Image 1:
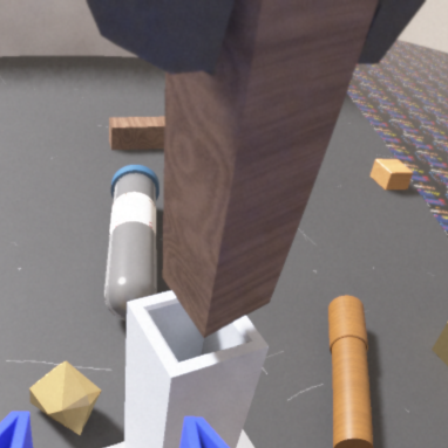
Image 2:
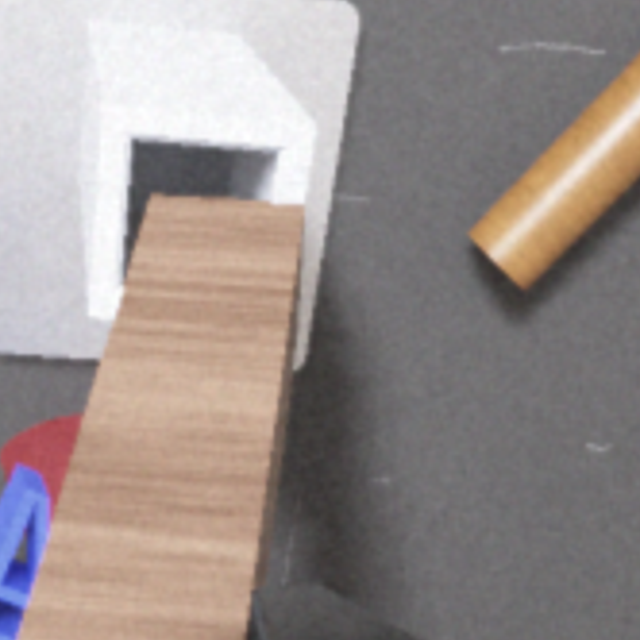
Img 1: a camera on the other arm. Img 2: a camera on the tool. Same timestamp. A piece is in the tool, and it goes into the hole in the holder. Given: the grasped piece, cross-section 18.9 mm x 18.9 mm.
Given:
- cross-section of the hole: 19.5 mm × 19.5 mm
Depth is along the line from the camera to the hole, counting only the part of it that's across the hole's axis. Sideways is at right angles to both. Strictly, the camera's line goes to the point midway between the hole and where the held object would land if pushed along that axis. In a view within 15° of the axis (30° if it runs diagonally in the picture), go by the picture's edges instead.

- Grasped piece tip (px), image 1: (216, 289)
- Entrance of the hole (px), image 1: (196, 323)
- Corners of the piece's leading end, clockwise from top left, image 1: (162, 277), (226, 246), (269, 302), (203, 338)
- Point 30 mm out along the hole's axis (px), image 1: (211, 228)
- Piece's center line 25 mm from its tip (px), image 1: (227, 229)
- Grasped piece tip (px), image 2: (227, 268)
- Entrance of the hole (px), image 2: (198, 223)
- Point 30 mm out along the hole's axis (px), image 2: (223, 293)
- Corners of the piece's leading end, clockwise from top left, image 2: (151, 194), (305, 203), (297, 335), (156, 326)
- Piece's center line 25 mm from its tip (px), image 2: (202, 386)
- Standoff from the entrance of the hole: 12.5 mm
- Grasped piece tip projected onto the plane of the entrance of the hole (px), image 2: (216, 240)
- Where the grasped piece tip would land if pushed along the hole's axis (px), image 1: (209, 326)
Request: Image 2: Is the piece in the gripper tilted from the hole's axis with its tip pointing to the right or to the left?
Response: Right
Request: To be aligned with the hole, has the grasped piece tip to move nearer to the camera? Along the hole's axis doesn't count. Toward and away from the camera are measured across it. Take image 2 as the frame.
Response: Yes
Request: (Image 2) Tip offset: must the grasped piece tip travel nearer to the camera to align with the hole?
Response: Yes
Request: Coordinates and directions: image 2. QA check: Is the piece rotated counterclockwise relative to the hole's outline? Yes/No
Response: Yes
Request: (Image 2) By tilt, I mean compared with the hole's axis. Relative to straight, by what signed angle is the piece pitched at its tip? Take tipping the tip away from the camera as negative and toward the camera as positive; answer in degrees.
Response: +10°
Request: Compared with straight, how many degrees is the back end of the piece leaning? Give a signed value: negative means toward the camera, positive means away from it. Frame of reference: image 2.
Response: +10°
